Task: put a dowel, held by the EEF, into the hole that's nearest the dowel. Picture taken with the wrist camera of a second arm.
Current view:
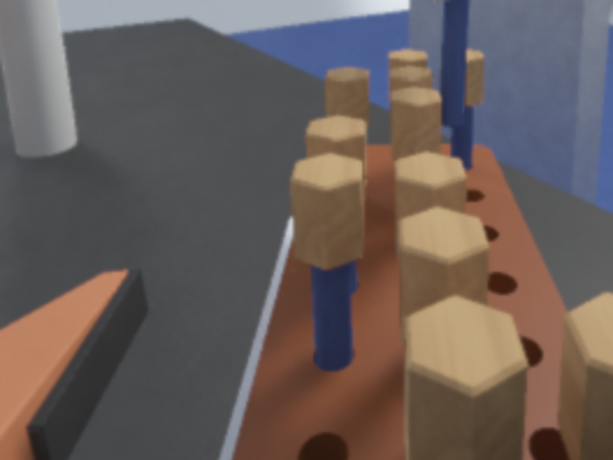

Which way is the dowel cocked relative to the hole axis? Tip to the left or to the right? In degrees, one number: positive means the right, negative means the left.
-2

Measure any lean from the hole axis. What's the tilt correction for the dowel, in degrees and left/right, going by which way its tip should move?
2° right

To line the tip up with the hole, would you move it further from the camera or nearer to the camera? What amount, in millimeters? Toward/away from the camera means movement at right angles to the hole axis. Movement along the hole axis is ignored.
Nearer, 1.8 mm
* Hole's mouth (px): (471, 195)
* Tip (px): (450, 123)
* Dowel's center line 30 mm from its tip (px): (455, 19)
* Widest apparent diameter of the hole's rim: 27 px
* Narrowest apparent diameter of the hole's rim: 13 px
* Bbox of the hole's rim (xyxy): [457, 188, 484, 202]
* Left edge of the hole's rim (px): (457, 194)
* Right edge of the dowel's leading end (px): (463, 124)
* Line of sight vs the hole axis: 62°
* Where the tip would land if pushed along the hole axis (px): (449, 191)
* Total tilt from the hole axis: 2°
